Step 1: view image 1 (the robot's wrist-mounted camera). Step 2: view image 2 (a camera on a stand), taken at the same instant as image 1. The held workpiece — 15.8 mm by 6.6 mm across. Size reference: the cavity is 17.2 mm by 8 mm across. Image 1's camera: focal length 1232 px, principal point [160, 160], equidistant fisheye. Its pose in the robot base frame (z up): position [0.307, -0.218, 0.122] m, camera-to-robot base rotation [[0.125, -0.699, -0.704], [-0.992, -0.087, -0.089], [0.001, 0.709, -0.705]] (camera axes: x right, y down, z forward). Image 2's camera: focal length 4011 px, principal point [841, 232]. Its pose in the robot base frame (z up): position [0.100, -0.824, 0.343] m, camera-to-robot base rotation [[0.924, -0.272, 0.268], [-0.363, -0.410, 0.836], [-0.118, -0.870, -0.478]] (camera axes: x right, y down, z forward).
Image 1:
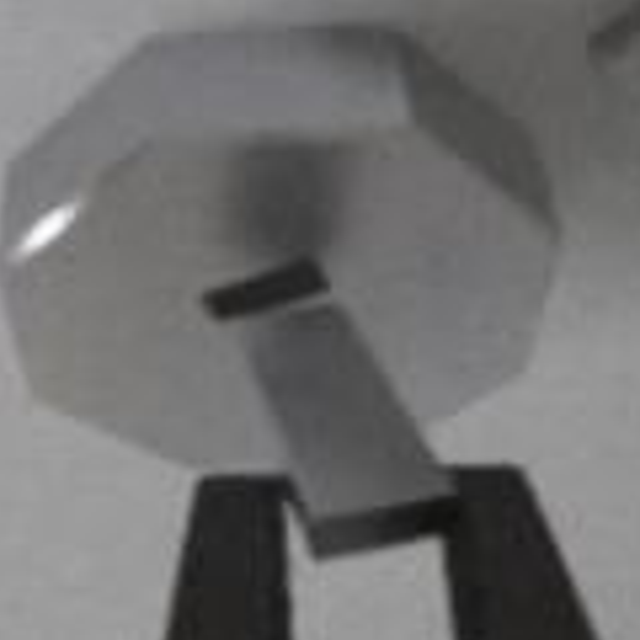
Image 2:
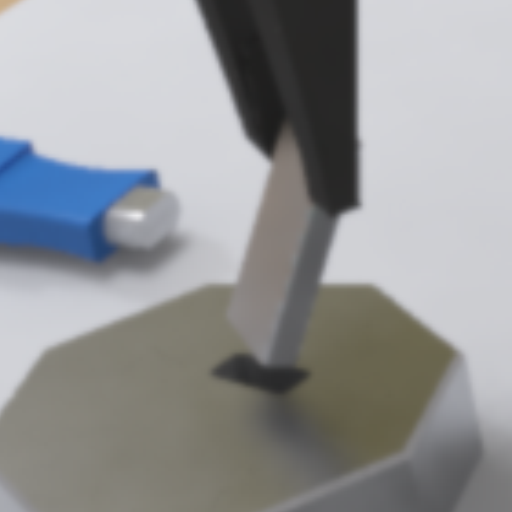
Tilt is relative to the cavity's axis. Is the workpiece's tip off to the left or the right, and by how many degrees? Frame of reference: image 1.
The left, 12°

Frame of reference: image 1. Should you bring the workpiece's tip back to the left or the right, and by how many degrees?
The right, 12°

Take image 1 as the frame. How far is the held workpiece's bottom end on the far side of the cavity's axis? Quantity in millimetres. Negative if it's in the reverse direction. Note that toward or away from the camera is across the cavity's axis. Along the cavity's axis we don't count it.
-0.4

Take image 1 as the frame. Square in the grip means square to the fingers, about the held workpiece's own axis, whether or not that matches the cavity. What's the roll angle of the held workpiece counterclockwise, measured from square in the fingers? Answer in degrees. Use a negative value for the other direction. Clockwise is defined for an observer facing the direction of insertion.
4

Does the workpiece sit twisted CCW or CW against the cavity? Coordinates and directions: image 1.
It sits twisted 25° CW.

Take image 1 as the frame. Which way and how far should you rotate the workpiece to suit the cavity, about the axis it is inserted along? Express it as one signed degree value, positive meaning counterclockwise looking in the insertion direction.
+25°

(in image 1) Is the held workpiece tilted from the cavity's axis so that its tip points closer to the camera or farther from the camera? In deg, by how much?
Farther, 22 degrees
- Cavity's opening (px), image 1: [265, 292]
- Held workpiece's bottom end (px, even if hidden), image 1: [284, 330]
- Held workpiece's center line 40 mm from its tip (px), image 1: [380, 517]
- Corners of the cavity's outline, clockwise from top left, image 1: [194, 294], [313, 256], [335, 290], [219, 327]
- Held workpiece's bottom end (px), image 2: [260, 341]
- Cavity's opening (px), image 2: [260, 373]
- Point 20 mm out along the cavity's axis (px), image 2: [236, 267]
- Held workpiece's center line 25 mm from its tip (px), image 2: [300, 209]
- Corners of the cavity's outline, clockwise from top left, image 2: [205, 374], [237, 351], [315, 372], [283, 396]
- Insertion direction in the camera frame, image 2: [0.12, 0.87, 0.48]
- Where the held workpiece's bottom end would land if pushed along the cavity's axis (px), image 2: [268, 377]
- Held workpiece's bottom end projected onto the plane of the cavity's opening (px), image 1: [281, 289]
